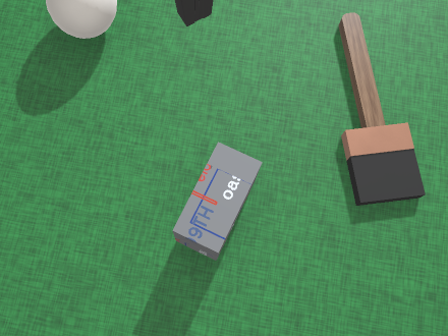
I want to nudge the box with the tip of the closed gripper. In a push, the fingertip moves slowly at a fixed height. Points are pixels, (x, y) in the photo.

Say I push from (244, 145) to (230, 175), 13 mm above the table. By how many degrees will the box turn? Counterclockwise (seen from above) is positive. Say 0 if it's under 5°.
0
